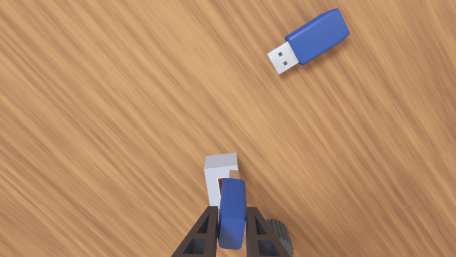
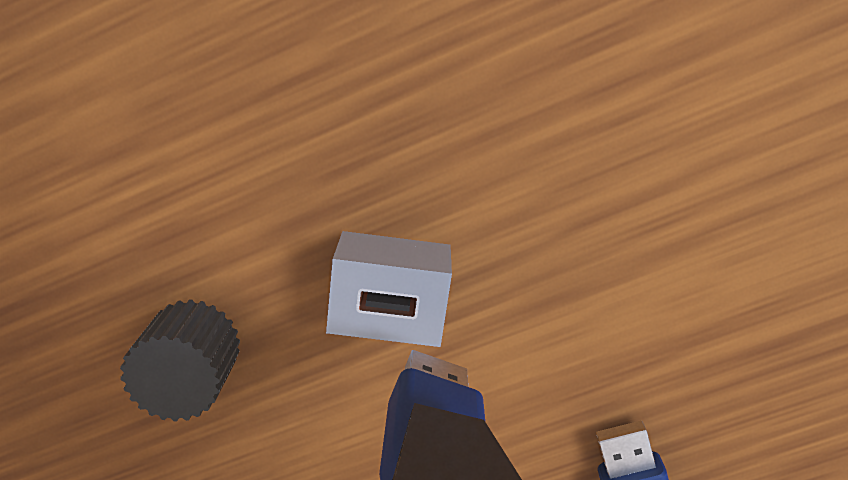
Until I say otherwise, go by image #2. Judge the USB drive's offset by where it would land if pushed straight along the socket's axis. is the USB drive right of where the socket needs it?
yes
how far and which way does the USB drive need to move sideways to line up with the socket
11.0 mm left
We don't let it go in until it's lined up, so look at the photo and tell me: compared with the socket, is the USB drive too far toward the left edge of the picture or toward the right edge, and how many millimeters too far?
Toward the right edge, 11.0 mm
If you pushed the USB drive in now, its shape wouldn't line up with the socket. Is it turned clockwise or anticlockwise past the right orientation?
It's turned clockwise past it.
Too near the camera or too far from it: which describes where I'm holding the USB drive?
Too far from it.
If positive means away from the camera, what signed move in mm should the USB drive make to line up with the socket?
-6.8 mm
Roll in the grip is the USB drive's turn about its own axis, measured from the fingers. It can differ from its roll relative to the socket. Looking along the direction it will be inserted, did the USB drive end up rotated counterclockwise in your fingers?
No
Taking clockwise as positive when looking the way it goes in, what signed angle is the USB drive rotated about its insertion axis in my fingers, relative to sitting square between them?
6°
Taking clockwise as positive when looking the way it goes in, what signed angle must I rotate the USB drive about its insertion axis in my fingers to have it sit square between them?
-6°
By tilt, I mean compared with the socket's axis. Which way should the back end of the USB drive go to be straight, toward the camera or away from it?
Away from the camera, by 2°.
